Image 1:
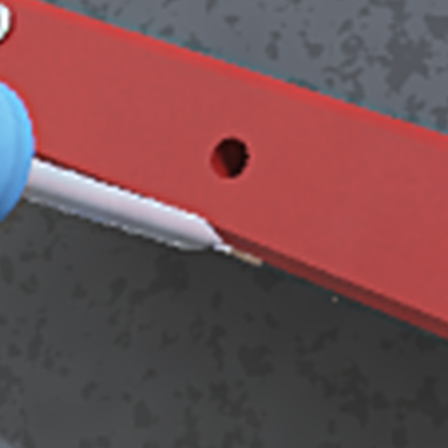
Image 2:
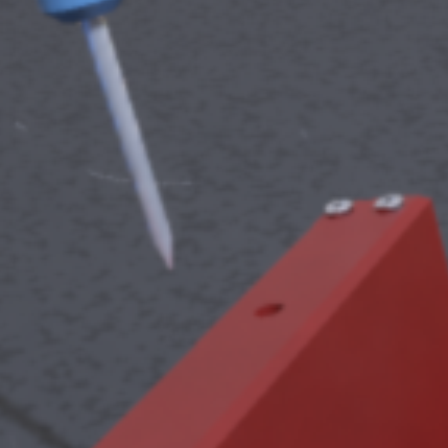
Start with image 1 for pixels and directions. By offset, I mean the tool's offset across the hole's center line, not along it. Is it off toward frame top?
No

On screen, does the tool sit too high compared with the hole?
No

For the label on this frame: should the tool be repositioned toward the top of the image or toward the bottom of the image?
Top

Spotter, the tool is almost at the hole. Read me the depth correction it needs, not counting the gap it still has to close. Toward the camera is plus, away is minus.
-8 mm
